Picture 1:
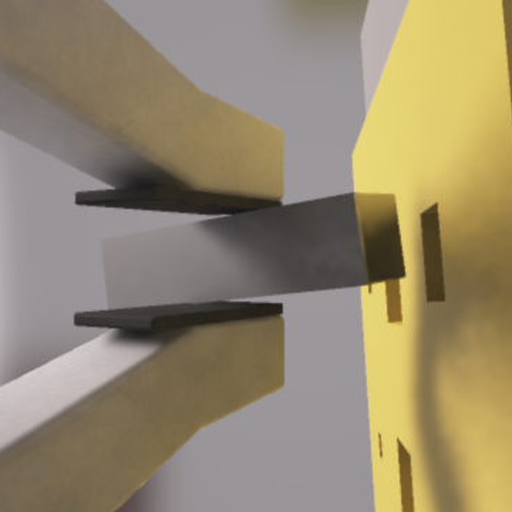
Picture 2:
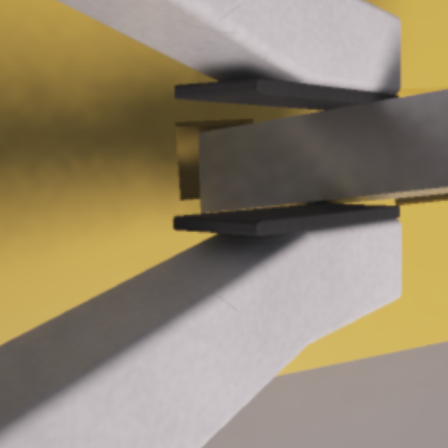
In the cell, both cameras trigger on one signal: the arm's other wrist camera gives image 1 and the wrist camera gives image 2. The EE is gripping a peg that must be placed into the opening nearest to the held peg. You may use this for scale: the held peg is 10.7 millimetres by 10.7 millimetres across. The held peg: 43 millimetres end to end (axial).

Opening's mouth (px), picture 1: (431,254)
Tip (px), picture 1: (383,236)
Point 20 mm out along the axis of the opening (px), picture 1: (264,264)
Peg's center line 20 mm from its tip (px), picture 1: (249,255)
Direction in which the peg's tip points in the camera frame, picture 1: [0.83, -0.14, -0.54]
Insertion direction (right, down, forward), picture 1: [1.00, -0.06, 0.01]
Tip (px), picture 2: (226,174)
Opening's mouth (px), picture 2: (217,158)
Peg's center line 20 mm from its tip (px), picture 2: (344,158)
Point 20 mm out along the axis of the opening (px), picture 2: (253,150)
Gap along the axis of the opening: 6 mm
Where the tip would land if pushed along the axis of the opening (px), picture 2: (217,175)
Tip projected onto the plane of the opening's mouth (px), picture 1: (430,234)
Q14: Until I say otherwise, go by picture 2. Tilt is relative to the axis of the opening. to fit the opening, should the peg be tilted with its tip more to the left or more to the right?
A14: right
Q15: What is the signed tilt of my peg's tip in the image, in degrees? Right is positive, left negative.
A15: -33°
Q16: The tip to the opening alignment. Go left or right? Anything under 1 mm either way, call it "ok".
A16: ok
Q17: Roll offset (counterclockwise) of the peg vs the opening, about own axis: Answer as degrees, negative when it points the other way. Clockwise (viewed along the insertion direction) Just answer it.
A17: -4
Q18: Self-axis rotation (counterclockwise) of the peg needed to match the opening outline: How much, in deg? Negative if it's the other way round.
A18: 4
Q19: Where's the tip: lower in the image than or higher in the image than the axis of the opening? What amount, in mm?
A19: 2 mm lower
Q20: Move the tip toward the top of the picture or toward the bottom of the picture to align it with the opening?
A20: Up
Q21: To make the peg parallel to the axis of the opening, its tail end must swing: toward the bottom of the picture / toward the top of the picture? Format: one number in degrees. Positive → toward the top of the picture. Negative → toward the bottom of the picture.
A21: -5
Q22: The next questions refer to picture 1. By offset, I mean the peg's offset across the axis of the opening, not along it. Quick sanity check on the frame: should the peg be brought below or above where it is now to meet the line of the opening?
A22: Below
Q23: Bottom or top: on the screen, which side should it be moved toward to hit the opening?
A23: bottom
